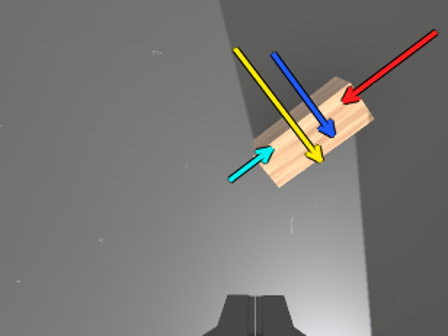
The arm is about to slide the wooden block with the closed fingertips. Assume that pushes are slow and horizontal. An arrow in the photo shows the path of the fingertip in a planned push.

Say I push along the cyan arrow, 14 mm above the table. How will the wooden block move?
It slides along with almost no turn.
